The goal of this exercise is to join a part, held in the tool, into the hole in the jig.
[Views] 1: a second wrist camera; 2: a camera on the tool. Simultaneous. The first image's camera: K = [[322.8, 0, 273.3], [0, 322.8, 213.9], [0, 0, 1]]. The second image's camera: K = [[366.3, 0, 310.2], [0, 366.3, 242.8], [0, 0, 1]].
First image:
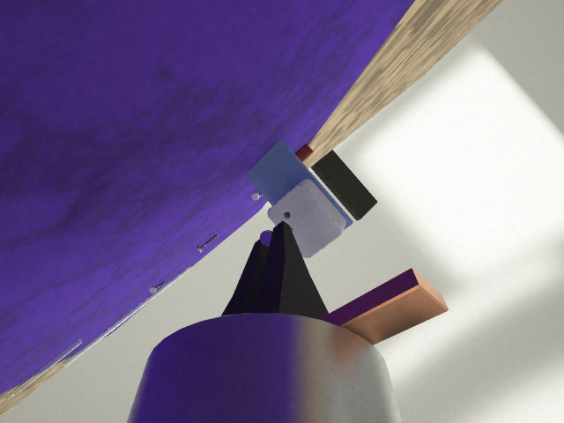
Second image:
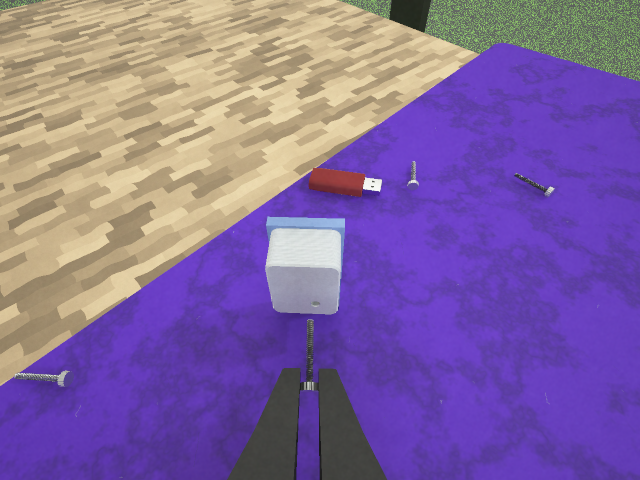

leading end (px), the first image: (291, 230)
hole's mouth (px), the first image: (286, 215)
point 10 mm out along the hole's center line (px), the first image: (281, 219)
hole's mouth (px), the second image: (315, 304)
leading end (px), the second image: (310, 320)
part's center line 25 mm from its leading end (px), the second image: (309, 388)
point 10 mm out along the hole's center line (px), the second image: (314, 325)
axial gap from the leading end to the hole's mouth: 12 mm
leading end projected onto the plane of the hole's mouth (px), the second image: (312, 294)
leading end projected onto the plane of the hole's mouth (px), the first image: (297, 223)
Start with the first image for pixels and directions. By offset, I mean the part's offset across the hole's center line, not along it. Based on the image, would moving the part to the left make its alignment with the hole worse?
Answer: No
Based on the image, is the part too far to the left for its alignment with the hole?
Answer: No
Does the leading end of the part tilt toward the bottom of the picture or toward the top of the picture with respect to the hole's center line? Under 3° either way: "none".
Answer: down
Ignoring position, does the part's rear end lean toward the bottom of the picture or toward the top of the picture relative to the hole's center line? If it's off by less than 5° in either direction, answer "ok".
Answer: up
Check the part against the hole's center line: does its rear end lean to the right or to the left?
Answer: left
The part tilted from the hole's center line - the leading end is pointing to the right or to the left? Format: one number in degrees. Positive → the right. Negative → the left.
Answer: +10
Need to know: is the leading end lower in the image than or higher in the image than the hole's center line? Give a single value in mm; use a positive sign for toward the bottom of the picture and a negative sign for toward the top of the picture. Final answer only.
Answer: +5
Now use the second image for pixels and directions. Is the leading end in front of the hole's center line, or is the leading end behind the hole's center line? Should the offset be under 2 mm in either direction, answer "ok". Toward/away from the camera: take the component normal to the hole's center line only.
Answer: in front
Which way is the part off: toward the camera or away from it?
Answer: Toward the camera, 8 mm.
